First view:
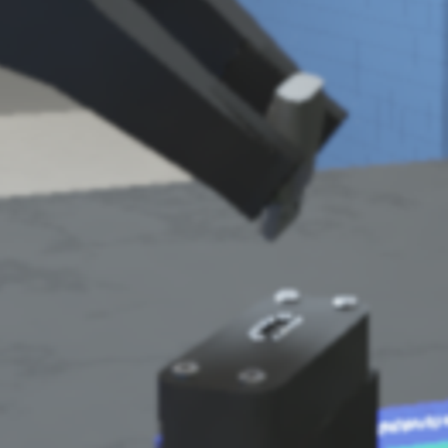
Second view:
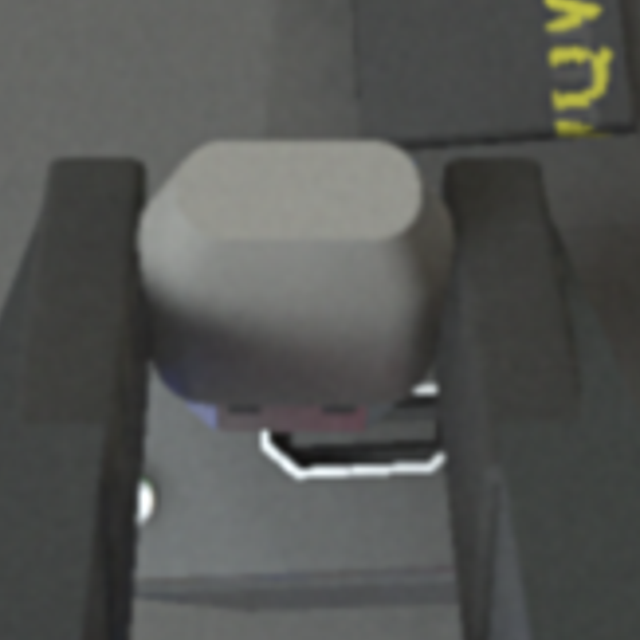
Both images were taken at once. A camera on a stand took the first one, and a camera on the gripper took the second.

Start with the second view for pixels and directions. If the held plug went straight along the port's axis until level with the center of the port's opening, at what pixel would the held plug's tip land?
(339, 432)

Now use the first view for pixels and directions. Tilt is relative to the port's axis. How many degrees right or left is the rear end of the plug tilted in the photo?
9° right.

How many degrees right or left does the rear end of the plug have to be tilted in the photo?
9° left.

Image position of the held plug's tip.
(276, 225)

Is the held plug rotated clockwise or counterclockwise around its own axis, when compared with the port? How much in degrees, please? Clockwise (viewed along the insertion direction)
0°

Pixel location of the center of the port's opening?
(273, 327)

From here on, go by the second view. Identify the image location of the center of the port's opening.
(362, 431)

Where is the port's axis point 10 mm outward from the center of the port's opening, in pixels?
(342, 417)

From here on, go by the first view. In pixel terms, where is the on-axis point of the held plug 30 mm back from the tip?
(299, 91)

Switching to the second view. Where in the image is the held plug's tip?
(290, 400)

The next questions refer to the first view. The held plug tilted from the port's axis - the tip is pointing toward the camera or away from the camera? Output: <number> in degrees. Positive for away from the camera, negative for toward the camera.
16

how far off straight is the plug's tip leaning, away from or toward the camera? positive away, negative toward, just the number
+16°

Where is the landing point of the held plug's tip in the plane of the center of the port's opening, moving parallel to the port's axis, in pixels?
(277, 324)

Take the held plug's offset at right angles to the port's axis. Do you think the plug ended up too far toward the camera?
No

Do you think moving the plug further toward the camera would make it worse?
No

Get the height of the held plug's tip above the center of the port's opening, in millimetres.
20.9 mm

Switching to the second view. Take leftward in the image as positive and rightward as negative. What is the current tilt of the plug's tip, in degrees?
11°

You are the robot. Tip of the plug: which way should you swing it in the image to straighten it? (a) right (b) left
a

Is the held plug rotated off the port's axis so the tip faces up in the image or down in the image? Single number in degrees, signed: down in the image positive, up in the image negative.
14

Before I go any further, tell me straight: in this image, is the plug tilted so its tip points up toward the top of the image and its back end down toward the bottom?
No
